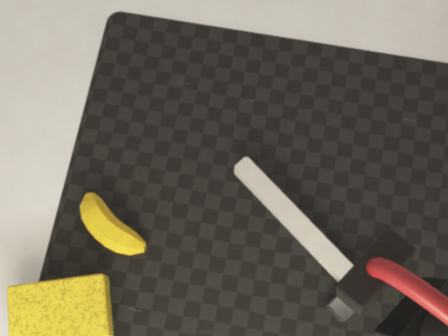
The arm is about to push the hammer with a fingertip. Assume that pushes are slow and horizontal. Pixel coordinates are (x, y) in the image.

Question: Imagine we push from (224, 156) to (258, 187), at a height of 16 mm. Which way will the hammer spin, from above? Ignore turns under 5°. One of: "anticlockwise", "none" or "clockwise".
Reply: none
